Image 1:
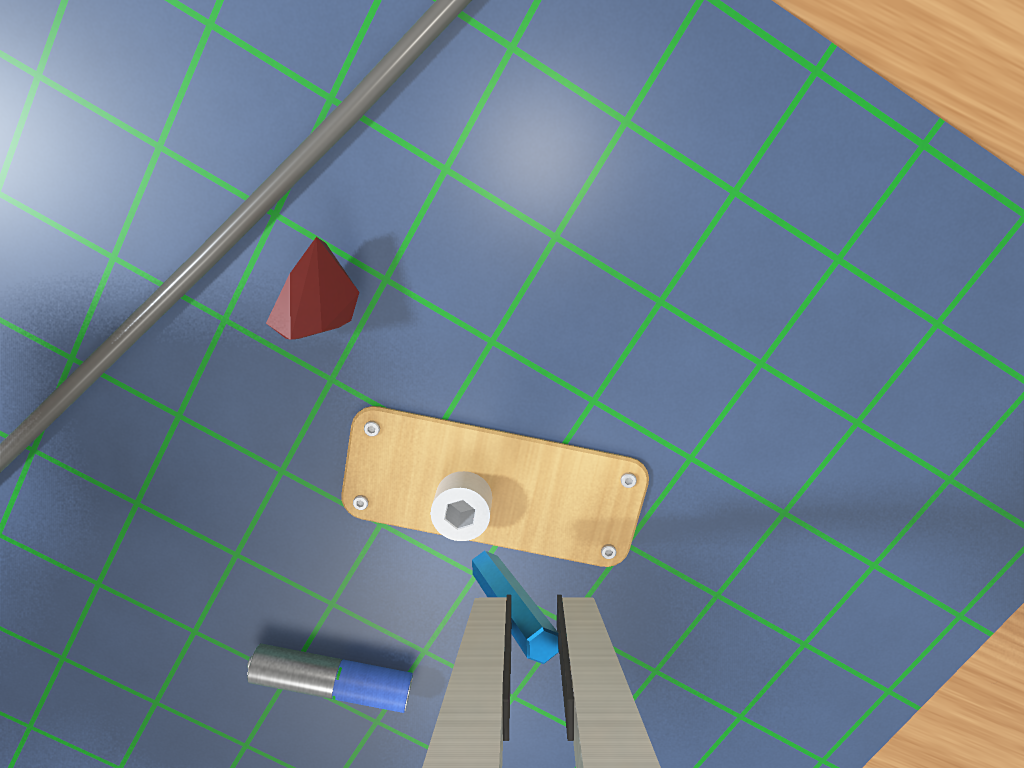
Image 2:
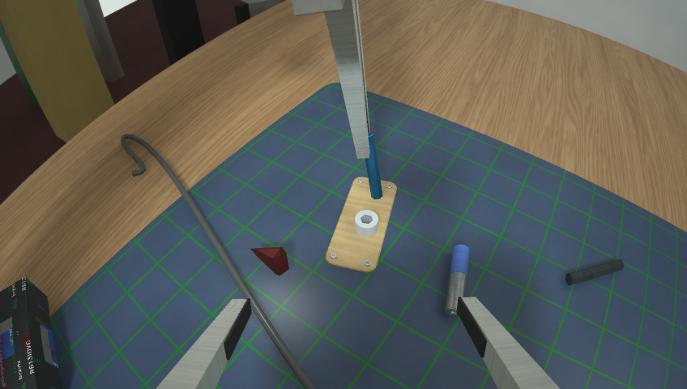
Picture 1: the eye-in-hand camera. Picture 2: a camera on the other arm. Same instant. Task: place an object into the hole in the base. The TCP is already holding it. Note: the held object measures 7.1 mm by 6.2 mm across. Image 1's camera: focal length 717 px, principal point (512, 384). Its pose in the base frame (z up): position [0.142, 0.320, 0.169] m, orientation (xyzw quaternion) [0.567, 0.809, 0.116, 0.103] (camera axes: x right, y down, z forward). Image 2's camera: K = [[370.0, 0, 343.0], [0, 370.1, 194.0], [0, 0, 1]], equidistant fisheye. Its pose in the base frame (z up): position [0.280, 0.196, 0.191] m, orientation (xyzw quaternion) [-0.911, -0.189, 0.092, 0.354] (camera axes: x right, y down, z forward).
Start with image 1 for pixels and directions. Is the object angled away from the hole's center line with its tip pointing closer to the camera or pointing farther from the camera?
Farther
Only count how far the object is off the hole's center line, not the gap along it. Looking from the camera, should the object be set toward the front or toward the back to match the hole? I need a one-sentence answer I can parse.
It should be set toward the front.
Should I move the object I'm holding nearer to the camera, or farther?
I should move it nearer.
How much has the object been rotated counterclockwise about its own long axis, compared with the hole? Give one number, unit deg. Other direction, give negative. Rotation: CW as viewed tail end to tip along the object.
+12
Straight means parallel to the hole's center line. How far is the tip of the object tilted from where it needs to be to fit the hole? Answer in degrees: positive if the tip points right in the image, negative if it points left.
-17°
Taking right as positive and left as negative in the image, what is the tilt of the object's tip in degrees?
-17°
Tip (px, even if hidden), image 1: (484, 564)
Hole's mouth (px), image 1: (460, 514)
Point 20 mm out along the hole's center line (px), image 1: (450, 558)
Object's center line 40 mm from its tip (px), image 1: (543, 646)
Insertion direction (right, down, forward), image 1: [0.03, -0.30, 0.95]
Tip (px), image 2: (377, 197)
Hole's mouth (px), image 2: (366, 218)
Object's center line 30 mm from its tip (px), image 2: (370, 151)
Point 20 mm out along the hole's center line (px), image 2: (367, 197)
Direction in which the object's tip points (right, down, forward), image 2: [0.17, 0.88, 0.44]
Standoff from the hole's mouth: 12.7 mm
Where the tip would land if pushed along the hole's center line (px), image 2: (376, 210)
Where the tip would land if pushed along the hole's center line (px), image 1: (488, 536)
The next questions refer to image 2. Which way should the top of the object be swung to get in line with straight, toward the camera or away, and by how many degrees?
Toward the camera, 20°
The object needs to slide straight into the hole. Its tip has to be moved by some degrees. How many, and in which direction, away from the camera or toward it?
20 degrees, away from the camera.
